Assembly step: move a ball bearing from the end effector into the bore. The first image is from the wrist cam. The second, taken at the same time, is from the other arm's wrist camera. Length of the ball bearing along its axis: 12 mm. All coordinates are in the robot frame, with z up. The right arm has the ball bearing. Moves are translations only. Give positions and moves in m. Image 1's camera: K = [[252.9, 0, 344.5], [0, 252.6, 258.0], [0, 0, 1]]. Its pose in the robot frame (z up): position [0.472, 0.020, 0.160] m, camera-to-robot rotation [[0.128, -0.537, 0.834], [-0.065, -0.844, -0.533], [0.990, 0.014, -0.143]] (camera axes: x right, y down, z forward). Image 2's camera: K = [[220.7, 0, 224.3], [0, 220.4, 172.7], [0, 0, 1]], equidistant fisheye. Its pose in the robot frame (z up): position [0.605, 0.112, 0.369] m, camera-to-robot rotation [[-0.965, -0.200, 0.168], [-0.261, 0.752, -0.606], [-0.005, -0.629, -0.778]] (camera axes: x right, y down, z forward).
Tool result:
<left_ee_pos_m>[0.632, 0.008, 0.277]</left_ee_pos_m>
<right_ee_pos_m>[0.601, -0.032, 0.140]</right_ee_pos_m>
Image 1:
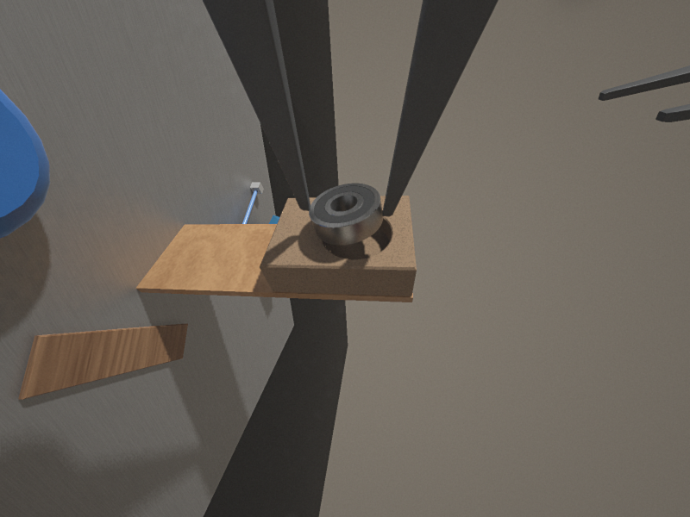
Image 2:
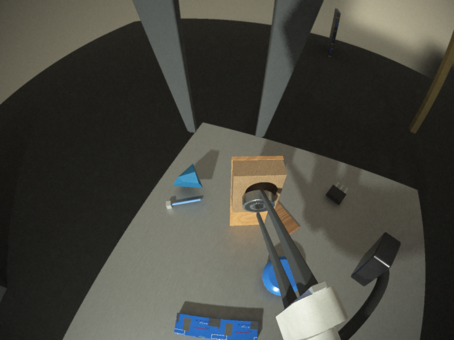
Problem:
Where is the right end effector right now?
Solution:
[0.601, -0.032, 0.140]
